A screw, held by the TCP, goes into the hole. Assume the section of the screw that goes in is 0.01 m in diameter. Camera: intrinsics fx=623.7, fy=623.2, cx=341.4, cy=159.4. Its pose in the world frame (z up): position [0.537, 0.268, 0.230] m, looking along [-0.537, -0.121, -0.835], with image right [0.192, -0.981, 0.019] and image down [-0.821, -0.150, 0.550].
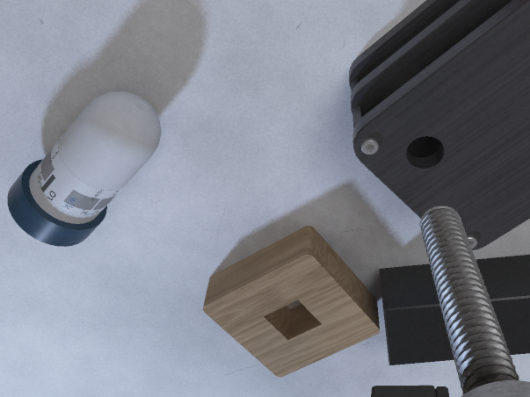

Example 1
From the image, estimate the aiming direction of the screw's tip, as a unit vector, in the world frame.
[-0.08, 0.01, -1.00]
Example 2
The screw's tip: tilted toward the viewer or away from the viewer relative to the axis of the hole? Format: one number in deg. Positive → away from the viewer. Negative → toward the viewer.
4
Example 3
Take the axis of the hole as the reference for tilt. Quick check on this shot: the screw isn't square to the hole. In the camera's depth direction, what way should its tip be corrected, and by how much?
Toward the camera, 4°
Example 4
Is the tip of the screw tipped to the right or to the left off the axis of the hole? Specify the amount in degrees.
2 degrees left
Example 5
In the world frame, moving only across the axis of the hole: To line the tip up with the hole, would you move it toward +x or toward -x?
+x
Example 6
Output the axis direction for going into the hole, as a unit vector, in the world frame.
[0.00, 0.00, -1.00]
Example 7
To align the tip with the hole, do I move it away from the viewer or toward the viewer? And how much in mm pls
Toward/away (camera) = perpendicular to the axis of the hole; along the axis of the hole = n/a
2.1 mm toward
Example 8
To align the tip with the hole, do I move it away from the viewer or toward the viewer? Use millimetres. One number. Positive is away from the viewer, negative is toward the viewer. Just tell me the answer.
-2.1
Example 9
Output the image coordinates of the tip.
[439, 221]
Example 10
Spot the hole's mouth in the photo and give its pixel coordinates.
[425, 152]
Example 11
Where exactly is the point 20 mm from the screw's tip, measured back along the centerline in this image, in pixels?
[456, 276]
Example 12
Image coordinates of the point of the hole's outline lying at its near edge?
[421, 136]
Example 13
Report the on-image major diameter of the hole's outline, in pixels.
39
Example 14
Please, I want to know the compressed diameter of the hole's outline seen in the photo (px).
32
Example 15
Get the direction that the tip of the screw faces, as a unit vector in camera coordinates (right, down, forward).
[-0.04, -0.49, 0.87]
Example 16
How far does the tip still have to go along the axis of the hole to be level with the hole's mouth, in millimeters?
27.1 mm
